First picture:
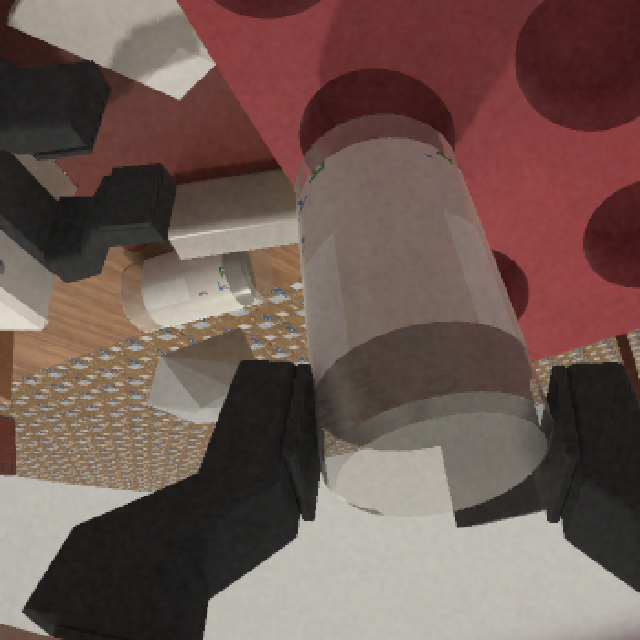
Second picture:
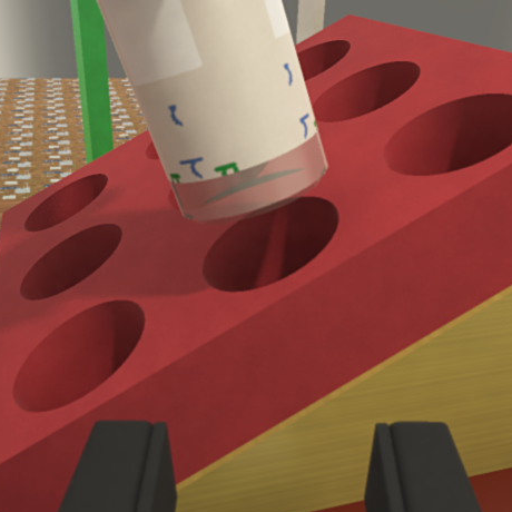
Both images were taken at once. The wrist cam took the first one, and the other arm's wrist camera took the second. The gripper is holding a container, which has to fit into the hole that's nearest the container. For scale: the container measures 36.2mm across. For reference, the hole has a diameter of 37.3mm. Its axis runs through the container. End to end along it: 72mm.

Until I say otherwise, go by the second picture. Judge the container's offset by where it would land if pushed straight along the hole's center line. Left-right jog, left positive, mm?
2.6 mm

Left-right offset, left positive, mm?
-2.6 mm

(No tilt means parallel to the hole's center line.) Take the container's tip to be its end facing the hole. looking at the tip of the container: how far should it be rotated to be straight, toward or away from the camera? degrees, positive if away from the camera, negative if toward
+9°

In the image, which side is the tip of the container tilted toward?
Left

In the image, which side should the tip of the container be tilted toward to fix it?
Right

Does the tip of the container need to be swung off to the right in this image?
Yes.
